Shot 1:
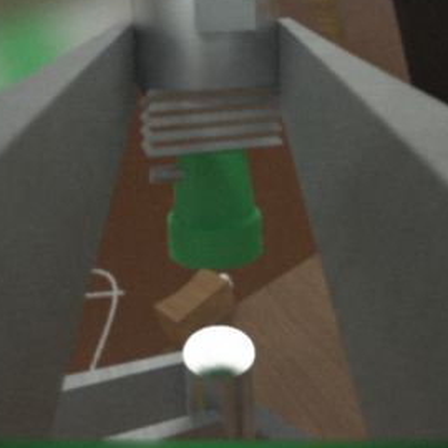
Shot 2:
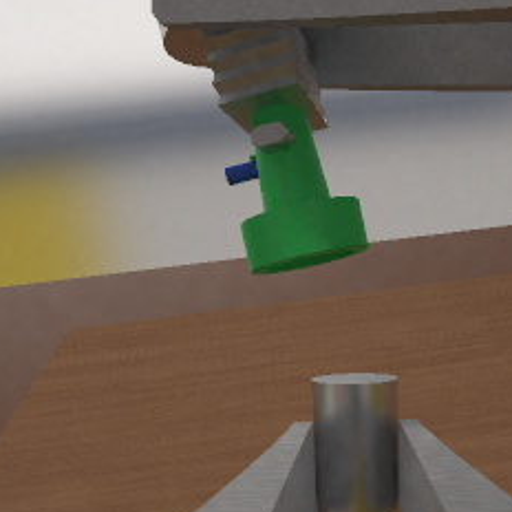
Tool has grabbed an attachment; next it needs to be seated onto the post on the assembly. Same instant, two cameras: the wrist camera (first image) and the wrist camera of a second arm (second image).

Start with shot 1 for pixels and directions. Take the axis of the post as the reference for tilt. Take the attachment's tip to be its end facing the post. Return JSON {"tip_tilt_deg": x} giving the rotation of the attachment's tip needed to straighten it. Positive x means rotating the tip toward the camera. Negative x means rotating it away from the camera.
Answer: {"tip_tilt_deg": -12}
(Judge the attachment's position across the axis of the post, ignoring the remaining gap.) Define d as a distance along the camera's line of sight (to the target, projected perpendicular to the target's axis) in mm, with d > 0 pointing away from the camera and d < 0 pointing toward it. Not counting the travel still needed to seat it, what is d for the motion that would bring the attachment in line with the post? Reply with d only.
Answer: -8.5
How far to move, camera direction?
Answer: 8.5 mm toward the camera.
